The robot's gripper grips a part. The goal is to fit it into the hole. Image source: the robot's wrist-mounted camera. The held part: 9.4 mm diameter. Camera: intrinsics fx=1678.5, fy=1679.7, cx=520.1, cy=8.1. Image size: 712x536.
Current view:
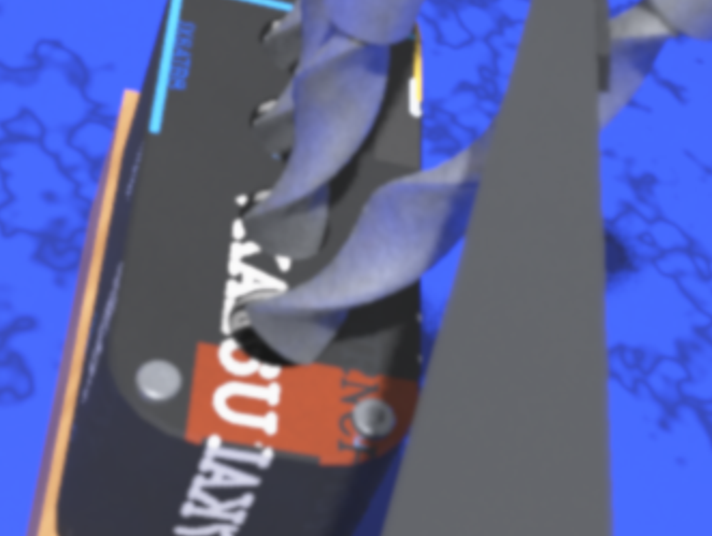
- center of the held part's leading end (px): [279, 333]
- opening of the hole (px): [275, 327]
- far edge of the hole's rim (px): [290, 291]
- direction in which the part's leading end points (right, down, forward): [-0.64, 0.58, 0.50]
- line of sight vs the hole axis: 39°
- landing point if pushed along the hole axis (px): [275, 343]

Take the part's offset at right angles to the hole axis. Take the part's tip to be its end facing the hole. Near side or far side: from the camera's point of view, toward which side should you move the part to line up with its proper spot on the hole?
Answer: Far side

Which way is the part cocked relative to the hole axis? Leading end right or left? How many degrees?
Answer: 20° left

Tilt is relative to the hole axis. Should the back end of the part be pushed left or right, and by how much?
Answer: Left, 20°
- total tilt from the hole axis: 20°
